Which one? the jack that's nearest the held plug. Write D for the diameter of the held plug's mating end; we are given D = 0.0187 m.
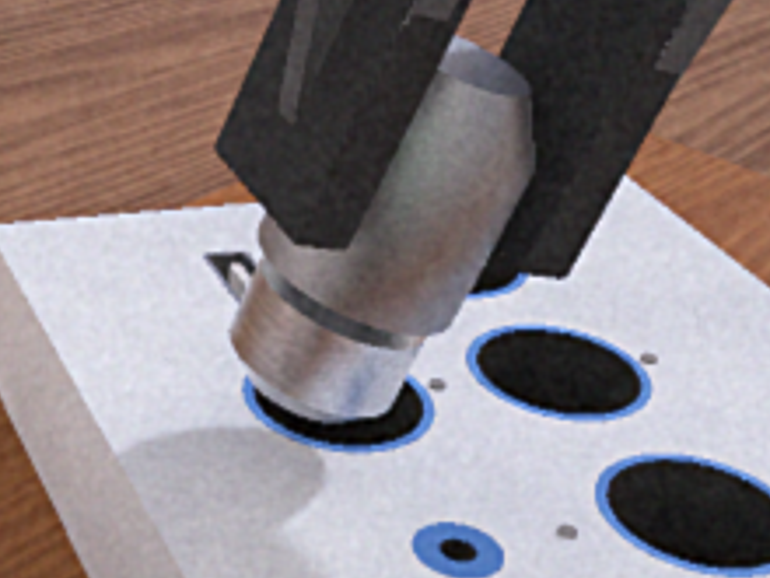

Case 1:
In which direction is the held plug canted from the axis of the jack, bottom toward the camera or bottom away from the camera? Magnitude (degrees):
Toward, 4°

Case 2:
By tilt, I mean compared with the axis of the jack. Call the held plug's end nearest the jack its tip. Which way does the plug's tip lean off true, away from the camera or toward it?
Toward

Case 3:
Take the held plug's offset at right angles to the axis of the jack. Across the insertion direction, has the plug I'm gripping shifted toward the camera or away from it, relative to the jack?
It has shifted toward the camera.

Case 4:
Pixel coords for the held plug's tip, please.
(300, 383)

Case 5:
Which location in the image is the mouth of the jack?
(338, 398)

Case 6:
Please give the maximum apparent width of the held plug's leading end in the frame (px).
125 px

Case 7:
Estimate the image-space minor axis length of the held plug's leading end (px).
55 px

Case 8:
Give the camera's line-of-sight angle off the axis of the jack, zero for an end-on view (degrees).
59°

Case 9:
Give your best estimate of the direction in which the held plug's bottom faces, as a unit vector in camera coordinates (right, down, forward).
[-0.37, 0.84, 0.40]

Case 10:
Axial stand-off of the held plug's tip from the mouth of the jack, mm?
6.1 mm

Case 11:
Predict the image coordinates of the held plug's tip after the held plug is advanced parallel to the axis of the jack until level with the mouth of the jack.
(293, 432)

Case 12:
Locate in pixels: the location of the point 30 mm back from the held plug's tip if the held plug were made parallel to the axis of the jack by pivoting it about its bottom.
(337, 120)

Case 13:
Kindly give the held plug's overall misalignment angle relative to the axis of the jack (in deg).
17°
